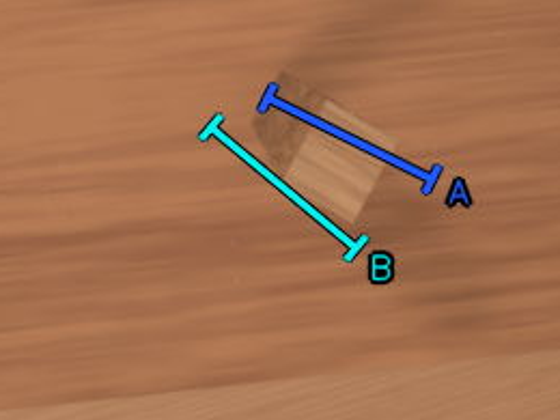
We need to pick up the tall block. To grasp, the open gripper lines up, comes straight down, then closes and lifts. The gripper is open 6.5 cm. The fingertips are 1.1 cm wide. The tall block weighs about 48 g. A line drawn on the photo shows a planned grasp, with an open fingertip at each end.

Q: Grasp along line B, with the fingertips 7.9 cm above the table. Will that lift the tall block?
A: No.
